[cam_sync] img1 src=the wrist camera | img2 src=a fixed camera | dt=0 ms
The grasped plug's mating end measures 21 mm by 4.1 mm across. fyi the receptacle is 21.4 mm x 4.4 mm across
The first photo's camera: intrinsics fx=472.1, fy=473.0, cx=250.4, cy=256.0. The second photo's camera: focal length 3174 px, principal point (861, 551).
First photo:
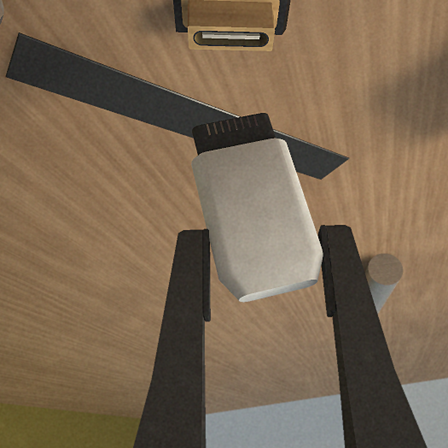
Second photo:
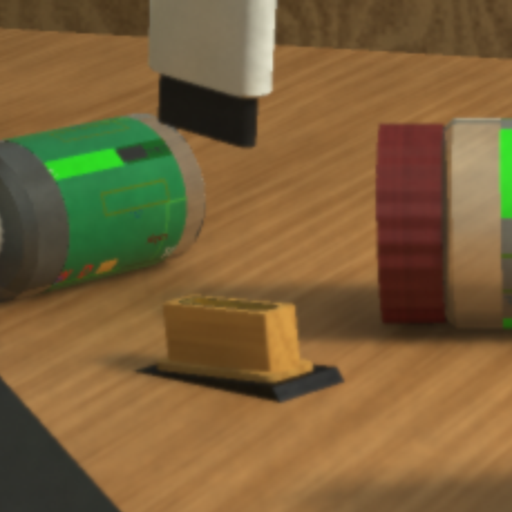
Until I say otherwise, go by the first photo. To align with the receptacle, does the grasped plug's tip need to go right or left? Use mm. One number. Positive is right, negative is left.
+1

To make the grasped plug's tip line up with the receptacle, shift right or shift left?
right

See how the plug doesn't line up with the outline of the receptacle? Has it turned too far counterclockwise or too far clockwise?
counterclockwise

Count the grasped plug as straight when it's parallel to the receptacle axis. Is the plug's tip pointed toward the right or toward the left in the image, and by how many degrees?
Toward the left, 11.8°

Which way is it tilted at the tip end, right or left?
left

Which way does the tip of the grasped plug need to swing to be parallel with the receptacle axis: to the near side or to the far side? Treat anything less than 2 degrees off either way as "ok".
ok

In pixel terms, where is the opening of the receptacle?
(231, 39)

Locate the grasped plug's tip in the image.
(230, 123)

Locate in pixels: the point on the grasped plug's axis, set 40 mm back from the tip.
(269, 257)

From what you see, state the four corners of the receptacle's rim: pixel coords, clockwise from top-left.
(195, 31), (267, 33), (265, 46), (195, 44)

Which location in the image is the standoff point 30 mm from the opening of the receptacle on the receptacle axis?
(234, 120)

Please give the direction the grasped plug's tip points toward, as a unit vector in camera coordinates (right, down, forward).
[-0.24, -0.90, 0.37]

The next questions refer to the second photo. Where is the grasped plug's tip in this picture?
(206, 133)

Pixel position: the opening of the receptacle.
(228, 304)

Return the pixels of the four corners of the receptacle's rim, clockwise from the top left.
(176, 302), (193, 297), (280, 305), (263, 310)

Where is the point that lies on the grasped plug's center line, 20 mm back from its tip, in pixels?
(211, 24)

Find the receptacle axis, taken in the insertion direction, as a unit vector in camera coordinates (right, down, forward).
[0.04, 0.96, 0.28]

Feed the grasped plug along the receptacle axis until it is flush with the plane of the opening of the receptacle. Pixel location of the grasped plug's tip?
(223, 303)

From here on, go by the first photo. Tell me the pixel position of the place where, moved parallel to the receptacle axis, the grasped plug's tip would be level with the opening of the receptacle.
(227, 38)
